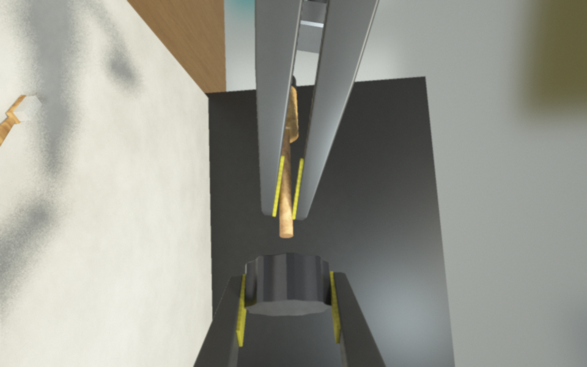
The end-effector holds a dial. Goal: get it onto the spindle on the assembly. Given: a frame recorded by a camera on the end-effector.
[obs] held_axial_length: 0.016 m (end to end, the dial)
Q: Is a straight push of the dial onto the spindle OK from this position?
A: Yes. It's lined up and straight, so guide it straight on.
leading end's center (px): (287, 265)
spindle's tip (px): (286, 235)
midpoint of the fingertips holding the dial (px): (288, 279)
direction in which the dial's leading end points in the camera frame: [-0.03, -0.88, 0.47]
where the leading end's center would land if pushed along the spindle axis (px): (286, 235)
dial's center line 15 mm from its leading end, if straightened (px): (288, 306)
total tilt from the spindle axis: 0 deg
